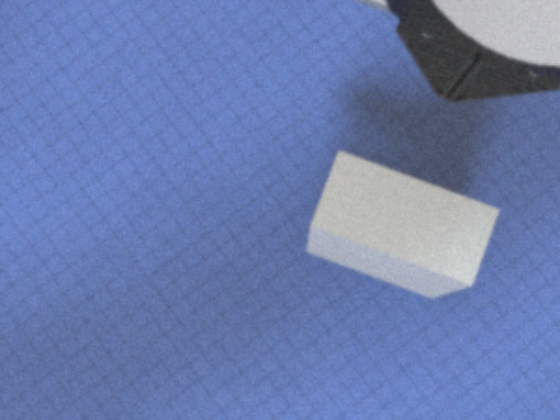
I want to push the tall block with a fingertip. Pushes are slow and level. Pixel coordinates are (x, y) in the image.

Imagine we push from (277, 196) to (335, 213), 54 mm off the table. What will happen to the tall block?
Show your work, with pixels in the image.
In the image, it goes mostly right.
The center of mass is at (391, 233).
The push's line passes through the center of mass.
Pushing right, through the center of mass, slides it with almost no turn.
Answer: It slides along with almost no turn.
